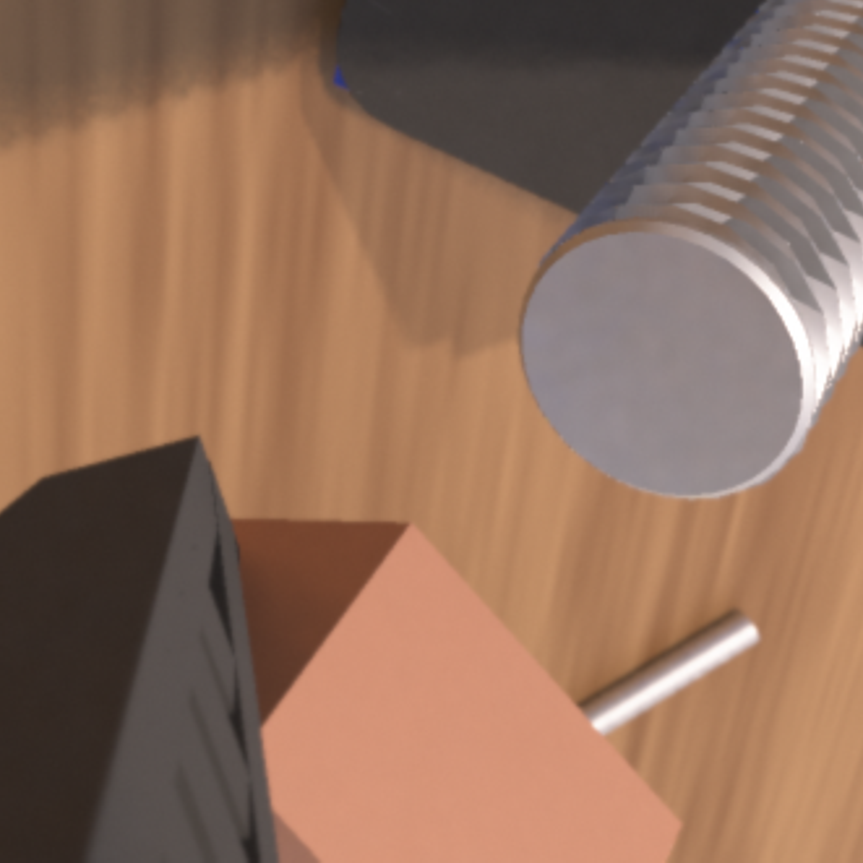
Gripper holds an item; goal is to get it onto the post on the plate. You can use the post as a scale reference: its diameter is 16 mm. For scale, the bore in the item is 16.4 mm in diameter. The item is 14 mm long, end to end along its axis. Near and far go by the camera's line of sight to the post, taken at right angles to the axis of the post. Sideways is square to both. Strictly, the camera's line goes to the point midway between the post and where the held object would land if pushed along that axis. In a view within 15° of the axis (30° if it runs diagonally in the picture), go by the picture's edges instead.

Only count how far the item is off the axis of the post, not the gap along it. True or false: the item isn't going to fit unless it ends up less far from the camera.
True
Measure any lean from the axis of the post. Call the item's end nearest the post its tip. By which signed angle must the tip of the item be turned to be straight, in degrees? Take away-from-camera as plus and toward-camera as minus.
+3°
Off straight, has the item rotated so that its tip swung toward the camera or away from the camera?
Toward the camera
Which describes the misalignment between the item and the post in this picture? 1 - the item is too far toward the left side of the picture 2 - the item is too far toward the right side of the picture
1
